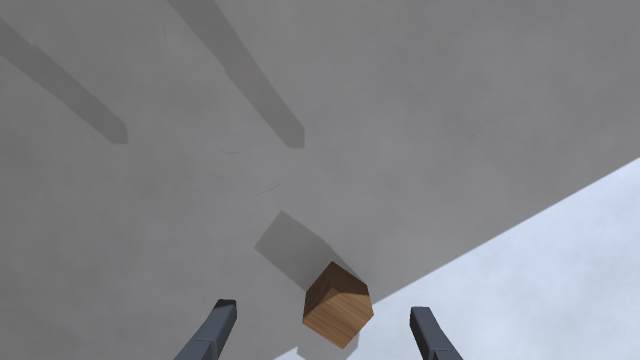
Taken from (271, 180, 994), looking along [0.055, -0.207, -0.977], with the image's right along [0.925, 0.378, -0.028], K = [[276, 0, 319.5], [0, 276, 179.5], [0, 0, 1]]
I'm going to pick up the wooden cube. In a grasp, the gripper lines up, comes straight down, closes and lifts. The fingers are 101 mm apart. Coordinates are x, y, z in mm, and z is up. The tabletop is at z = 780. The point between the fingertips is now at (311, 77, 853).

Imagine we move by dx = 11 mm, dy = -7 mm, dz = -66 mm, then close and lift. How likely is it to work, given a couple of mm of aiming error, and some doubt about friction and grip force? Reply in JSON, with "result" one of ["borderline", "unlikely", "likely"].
{"result": "unlikely"}

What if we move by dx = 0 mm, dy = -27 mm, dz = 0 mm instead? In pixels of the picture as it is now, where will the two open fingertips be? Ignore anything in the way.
(222, 345) and (389, 352)

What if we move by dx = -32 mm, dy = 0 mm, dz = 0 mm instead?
(185, 290) and (359, 296)

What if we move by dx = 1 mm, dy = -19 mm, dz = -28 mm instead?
(242, 305) and (387, 311)

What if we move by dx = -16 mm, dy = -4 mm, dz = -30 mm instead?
(227, 276) and (373, 281)

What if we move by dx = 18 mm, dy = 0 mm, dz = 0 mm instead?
(265, 320) and (438, 326)
